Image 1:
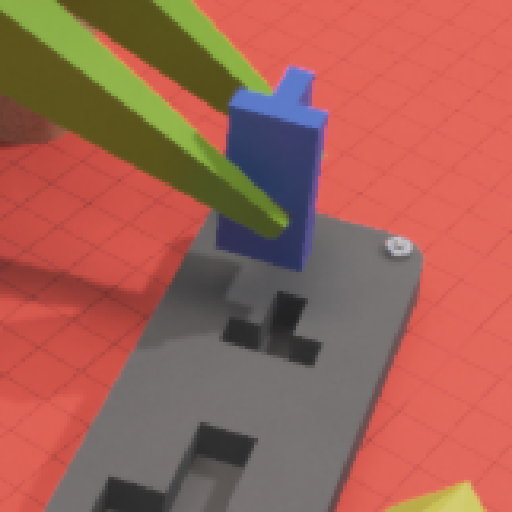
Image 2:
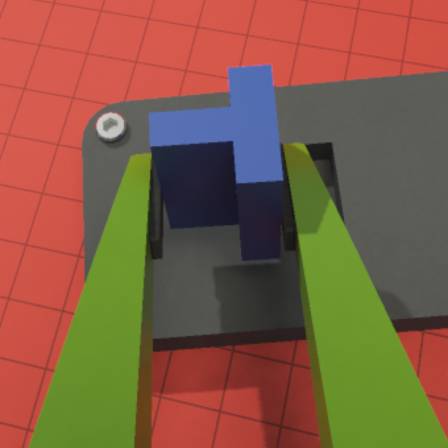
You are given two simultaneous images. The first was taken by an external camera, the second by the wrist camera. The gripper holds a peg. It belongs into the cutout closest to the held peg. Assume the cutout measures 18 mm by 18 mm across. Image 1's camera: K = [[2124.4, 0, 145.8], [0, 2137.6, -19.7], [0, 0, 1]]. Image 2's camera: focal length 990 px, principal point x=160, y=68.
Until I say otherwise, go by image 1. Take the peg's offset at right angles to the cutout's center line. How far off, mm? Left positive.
3 mm
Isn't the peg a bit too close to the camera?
No
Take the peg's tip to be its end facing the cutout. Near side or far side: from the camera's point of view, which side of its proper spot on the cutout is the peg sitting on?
Far side
